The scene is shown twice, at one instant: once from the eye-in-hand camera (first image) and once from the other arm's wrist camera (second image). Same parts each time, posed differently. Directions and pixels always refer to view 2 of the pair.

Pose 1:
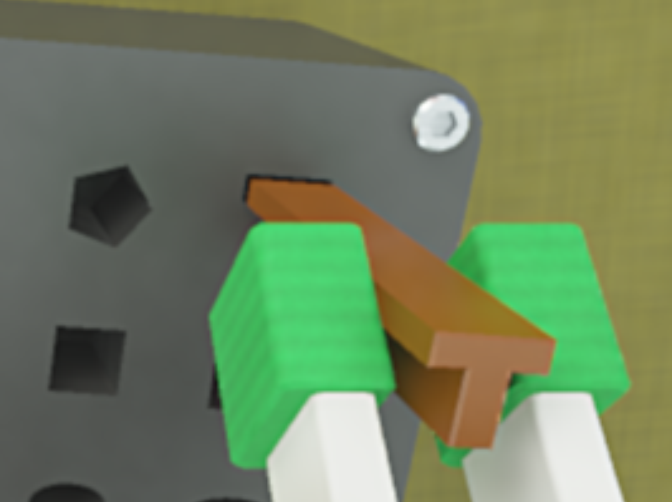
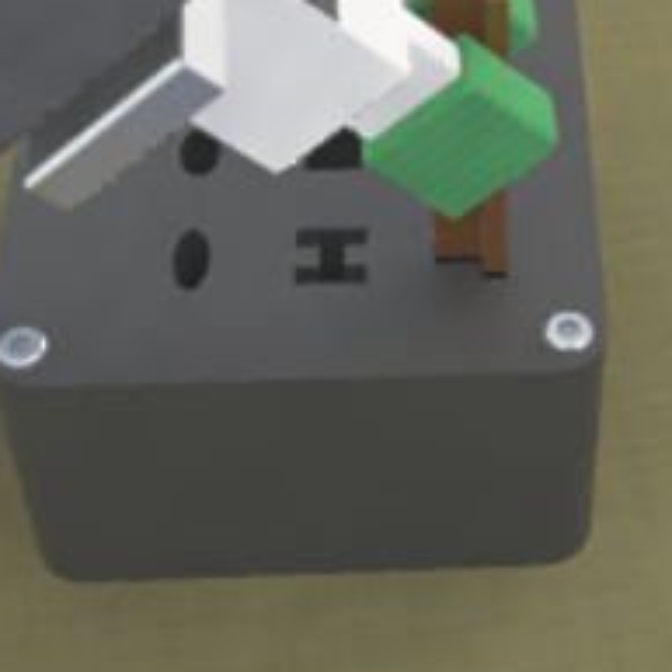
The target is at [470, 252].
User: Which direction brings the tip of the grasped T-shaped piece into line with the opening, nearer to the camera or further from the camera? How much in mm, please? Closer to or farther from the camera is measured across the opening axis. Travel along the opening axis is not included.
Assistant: 0.0 mm

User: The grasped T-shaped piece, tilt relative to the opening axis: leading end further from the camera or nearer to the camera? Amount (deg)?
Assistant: 0°

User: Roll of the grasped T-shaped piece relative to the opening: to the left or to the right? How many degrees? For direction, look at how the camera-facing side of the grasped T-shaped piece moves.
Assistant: 0°

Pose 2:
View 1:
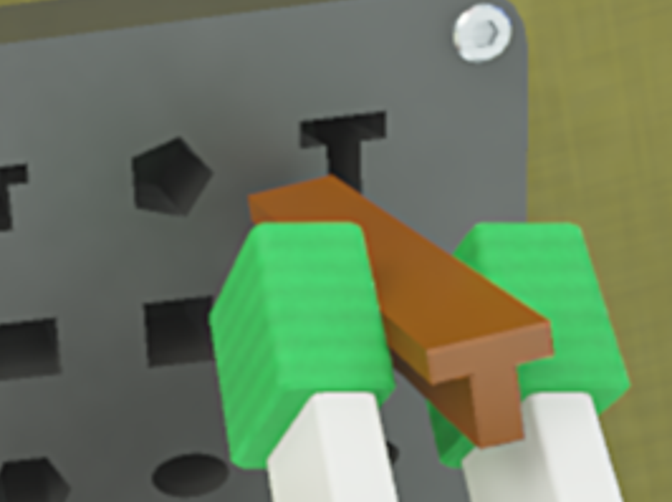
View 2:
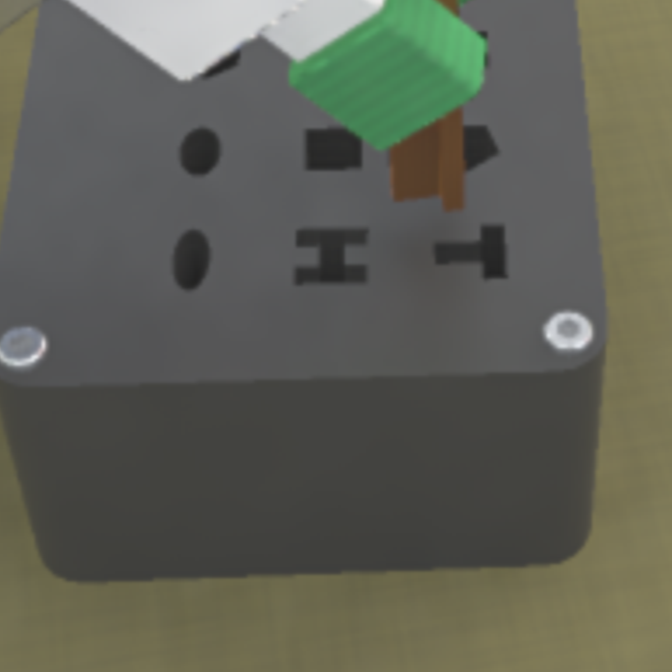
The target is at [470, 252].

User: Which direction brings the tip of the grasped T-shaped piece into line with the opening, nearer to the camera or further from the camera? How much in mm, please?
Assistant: nearer, 7.1 mm

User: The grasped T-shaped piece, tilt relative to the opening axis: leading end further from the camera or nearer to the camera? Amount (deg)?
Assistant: further, 2°

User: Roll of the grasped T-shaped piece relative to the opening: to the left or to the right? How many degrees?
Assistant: right, 7°

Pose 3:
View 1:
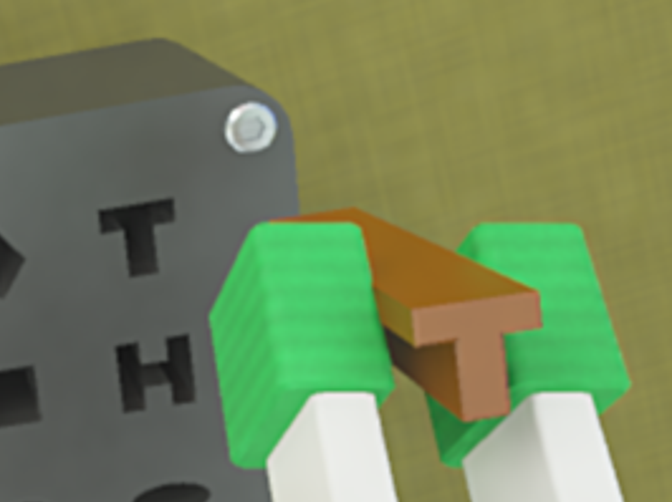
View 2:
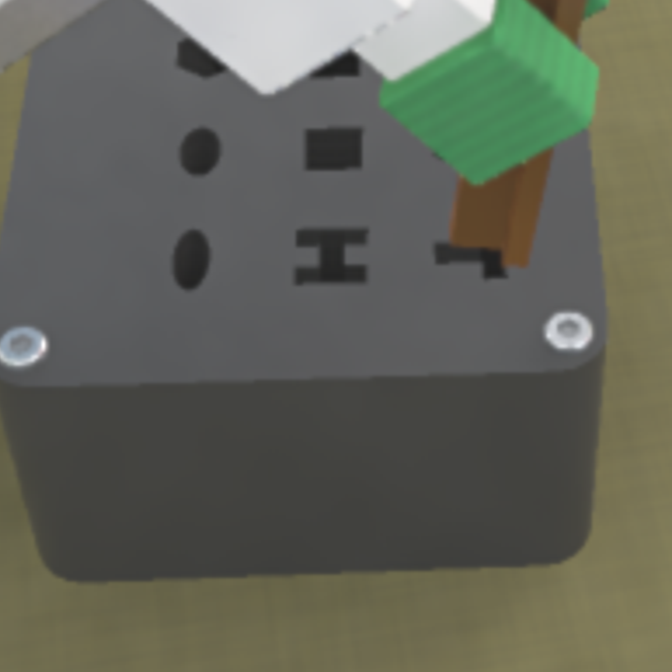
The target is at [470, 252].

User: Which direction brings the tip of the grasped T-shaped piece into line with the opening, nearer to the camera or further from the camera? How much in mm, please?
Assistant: further, 15.9 mm

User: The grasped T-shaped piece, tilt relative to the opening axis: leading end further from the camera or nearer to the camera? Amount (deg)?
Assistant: nearer, 4°

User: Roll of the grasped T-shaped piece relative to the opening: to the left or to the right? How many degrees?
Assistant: 0°

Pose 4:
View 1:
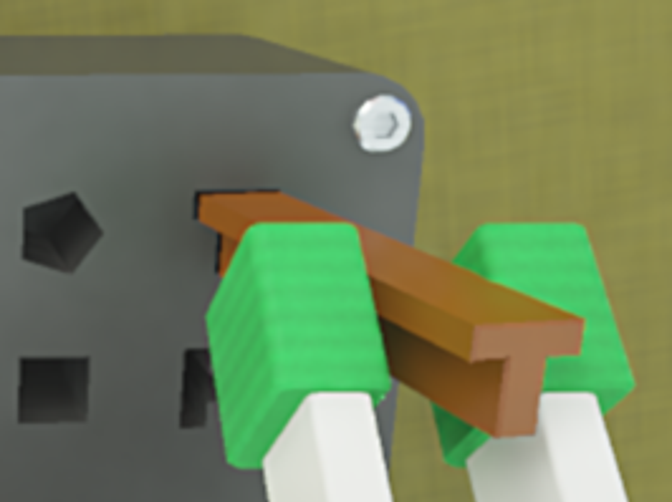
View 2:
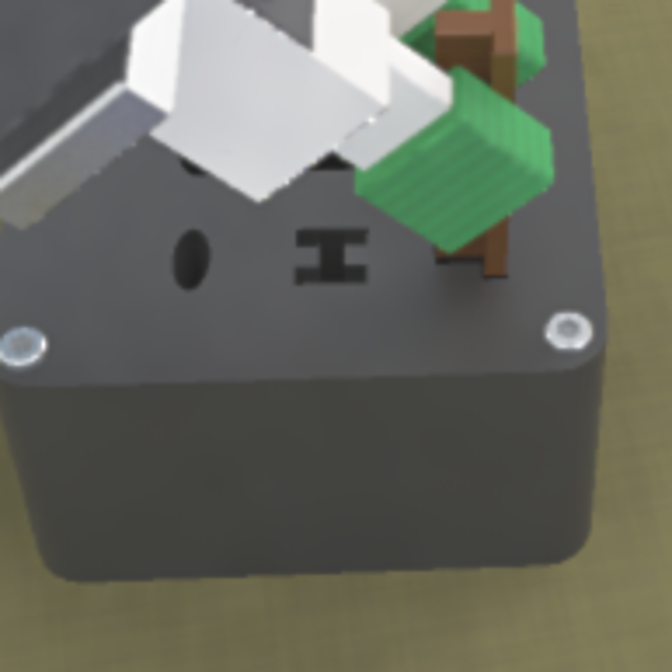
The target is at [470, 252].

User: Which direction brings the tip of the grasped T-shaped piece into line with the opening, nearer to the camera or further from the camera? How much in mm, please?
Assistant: nearer, 0.1 mm

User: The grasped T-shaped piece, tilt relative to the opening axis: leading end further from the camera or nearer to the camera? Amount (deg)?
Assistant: further, 9°

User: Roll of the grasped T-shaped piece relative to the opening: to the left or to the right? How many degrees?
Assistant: 0°

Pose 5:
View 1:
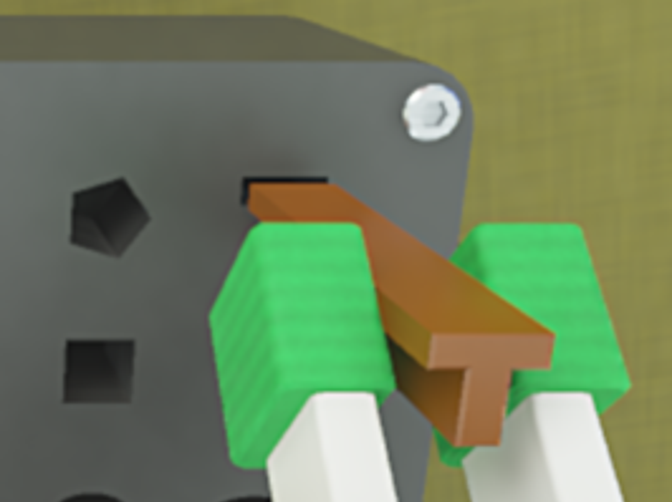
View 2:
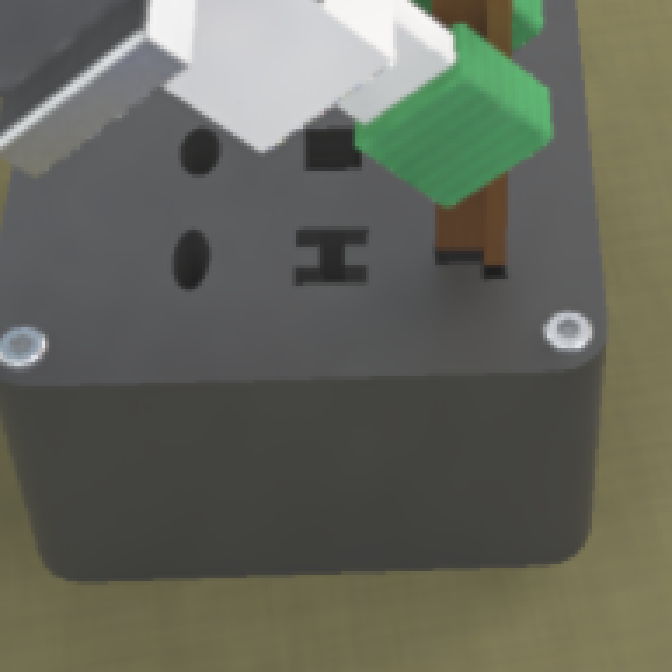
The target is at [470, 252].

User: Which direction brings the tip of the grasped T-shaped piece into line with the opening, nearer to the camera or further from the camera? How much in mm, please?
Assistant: 0.0 mm

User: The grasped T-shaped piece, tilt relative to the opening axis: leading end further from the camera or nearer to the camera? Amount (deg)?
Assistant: 0°

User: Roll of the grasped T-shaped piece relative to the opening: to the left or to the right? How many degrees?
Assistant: 0°

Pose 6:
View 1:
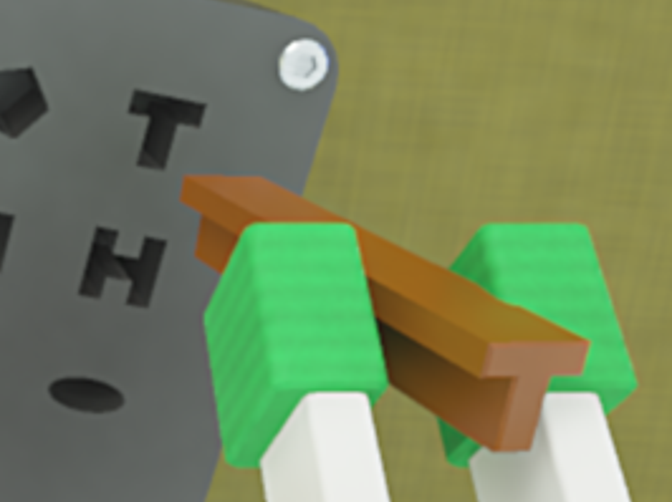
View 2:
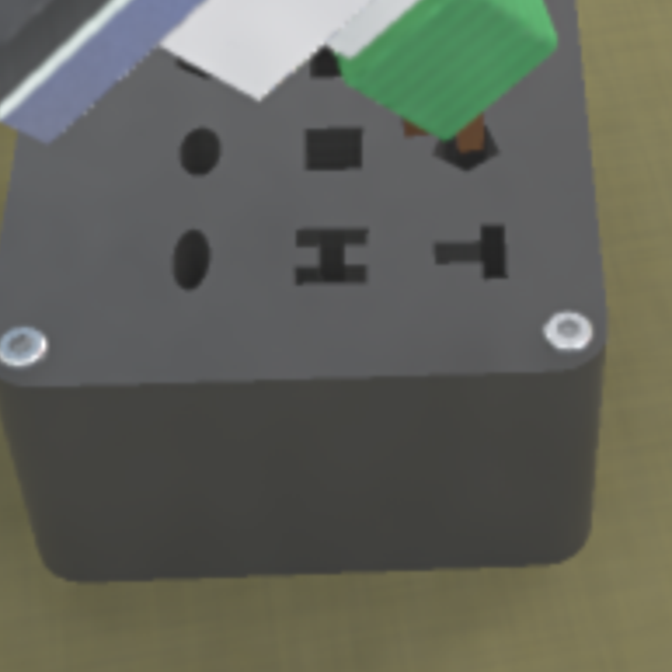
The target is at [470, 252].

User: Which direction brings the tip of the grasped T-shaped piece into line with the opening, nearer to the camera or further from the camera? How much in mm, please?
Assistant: further, 1.4 mm

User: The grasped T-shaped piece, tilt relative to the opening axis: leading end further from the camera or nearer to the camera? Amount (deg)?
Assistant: further, 15°

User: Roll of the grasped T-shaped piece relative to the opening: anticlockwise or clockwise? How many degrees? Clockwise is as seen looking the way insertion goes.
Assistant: anticlockwise, 7°
